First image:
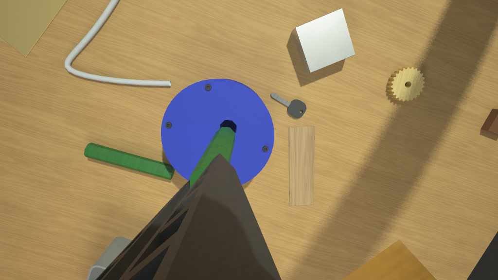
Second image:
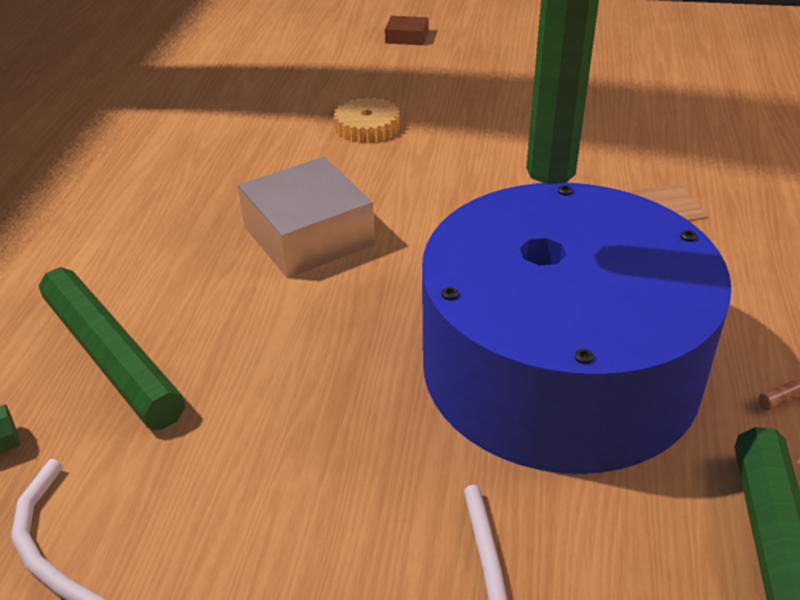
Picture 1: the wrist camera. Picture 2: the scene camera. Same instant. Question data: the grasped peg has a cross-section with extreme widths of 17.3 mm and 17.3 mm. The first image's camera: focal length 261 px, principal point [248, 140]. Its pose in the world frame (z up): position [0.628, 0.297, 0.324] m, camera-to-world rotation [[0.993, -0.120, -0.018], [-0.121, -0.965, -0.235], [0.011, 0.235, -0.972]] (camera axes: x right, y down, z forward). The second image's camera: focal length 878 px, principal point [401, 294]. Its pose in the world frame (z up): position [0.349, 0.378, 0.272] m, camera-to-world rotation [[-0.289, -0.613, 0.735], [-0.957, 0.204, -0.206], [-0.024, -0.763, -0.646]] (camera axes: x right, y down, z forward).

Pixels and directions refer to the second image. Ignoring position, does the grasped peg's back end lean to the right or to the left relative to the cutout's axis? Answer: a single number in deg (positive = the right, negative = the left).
0
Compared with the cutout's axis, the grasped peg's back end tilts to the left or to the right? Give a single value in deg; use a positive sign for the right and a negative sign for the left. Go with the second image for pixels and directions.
0
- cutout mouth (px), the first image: [228, 128]
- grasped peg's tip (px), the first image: [225, 136]
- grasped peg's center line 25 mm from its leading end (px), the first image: [222, 143]
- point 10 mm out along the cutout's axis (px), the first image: [227, 130]
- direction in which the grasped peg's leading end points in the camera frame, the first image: [0.00, -0.24, 0.97]
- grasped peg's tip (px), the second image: [550, 171]
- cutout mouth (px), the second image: [542, 251]
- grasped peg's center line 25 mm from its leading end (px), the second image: [557, 111]
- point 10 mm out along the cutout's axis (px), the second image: [544, 231]
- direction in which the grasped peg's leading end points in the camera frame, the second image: [0.02, 0.76, 0.65]
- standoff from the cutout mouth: 37.9 mm
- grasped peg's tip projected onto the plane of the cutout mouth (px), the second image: [542, 251]
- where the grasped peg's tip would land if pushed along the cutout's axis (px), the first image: [228, 128]
